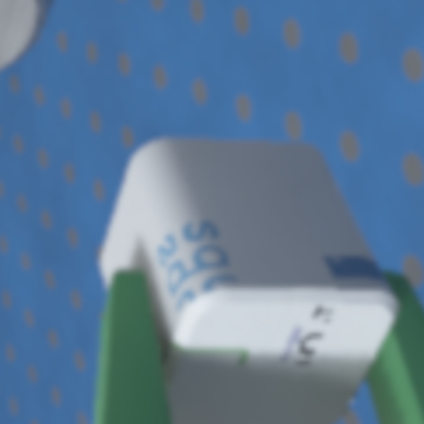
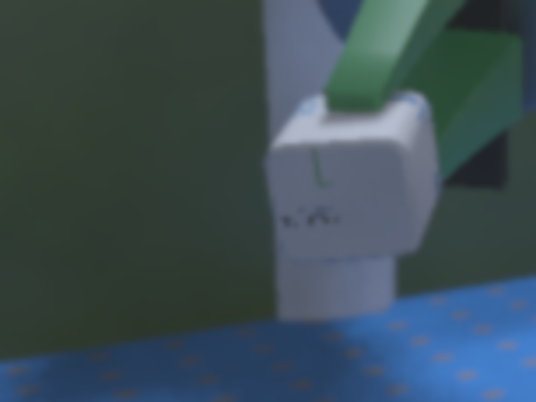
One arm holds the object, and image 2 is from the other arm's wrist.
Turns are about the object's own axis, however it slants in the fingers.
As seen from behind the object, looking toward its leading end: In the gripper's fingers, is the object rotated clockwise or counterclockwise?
Clockwise
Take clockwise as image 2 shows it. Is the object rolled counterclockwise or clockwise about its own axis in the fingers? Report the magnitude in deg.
Counterclockwise, 6 degrees
